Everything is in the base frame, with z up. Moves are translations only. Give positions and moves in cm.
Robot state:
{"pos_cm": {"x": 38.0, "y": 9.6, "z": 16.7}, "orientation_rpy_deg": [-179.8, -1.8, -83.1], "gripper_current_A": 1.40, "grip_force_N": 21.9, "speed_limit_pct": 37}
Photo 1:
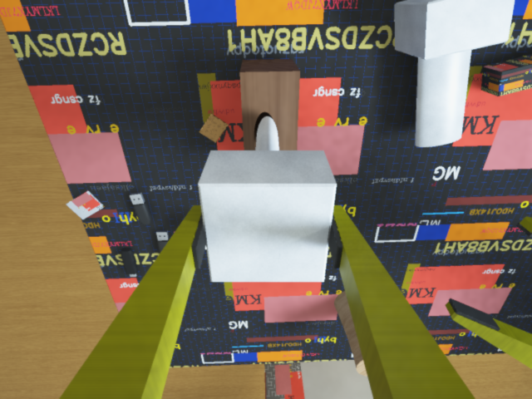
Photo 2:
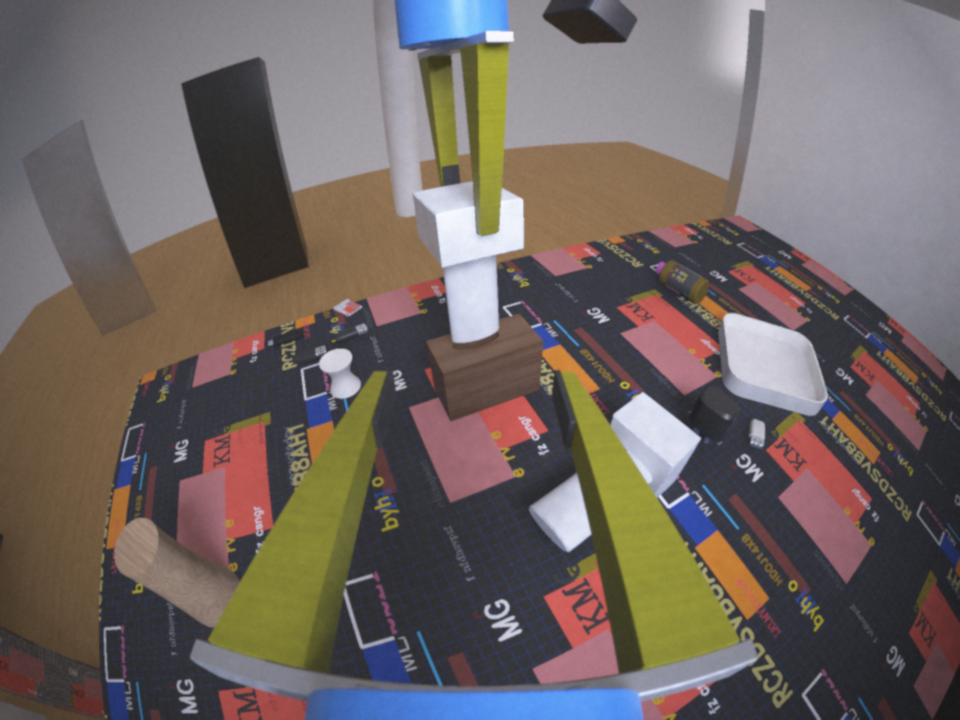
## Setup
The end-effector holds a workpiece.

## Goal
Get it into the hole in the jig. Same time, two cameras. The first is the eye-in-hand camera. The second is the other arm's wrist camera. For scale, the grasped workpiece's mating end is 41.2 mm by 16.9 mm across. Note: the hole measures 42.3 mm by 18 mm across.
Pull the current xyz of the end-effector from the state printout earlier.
{"x": 38.0, "y": 9.6, "z": 16.7}
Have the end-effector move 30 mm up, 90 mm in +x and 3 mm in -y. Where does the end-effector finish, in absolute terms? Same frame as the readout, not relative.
{"x": 47.0, "y": 9.3, "z": 19.7}
